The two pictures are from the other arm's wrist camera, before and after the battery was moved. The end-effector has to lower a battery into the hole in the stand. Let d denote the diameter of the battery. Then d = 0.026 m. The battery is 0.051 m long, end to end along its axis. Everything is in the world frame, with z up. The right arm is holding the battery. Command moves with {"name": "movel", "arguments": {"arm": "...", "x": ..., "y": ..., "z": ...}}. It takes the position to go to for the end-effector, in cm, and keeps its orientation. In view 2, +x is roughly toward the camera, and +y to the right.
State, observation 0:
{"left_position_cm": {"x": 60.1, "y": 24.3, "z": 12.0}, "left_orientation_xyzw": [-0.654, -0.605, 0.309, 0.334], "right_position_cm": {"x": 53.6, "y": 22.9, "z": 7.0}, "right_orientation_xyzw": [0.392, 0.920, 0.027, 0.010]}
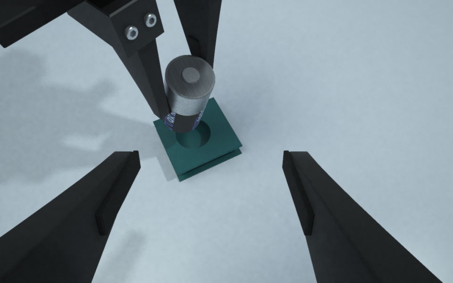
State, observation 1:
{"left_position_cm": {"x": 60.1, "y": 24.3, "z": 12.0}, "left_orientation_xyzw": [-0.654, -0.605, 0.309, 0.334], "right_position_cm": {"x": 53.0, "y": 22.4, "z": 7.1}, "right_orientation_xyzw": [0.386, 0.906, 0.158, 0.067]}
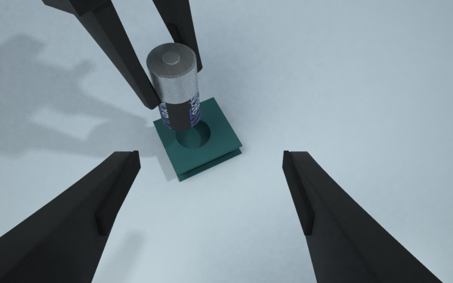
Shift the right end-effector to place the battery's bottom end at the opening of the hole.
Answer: {"name": "movel", "arguments": {"arm": "right", "x": 52.7, "y": 22.9, "z": 4.1}}
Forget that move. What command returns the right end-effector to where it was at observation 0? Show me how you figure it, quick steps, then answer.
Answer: Now at {"x": 53.0, "y": 22.4, "z": 7.1}
Move by {"x": 0.6, "y": 0.5, "z": -0.1}
x: 53.0 + 0.6 = 53.6
y: 22.4 + 0.5 = 22.9
z: 7.1 - 0.1 = 7.0
=> {"name": "movel", "arguments": {"arm": "right", "x": 53.6, "y": 22.9, "z": 7.0}}
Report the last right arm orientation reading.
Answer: [0.386, 0.906, 0.158, 0.067]
